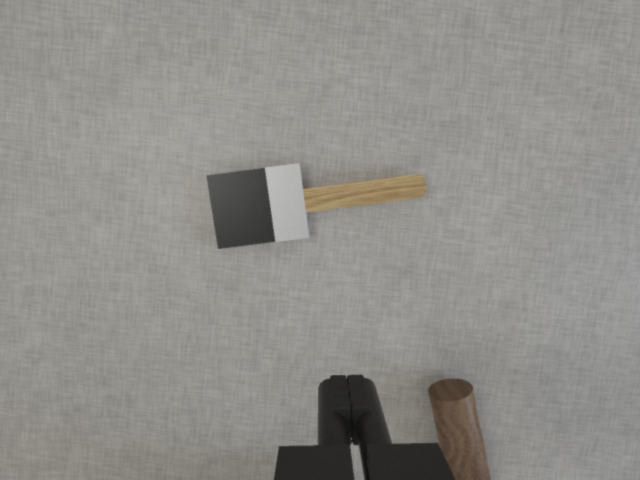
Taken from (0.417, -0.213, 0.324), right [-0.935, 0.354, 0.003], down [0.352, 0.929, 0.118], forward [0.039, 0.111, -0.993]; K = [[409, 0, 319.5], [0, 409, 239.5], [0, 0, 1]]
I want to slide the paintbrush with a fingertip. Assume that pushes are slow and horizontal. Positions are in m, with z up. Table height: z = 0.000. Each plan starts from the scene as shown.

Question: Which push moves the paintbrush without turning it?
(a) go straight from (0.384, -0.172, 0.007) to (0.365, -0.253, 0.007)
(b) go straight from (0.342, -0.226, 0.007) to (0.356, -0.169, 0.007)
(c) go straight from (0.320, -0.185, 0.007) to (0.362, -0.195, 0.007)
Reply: (c)

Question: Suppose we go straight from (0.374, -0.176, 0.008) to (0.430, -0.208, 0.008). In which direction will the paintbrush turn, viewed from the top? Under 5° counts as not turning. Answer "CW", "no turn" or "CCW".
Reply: CCW

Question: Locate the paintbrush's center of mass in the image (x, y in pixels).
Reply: (295, 201)

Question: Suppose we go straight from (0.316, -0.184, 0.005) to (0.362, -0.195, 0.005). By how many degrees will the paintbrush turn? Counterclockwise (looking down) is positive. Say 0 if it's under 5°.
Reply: 0

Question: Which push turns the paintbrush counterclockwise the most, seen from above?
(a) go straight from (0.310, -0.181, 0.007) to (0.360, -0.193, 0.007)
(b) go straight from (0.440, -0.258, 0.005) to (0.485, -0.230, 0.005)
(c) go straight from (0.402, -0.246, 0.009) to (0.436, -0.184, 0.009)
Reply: (b)

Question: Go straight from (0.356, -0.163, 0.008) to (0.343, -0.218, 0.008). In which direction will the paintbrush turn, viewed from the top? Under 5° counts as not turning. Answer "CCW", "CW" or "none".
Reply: CCW

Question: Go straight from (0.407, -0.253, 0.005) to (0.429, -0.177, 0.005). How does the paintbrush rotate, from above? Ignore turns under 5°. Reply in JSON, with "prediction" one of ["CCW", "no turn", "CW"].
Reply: {"prediction": "CW"}

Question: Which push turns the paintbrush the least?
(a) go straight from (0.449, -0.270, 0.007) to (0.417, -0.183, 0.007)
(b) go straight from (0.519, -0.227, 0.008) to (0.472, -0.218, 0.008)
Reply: (b)
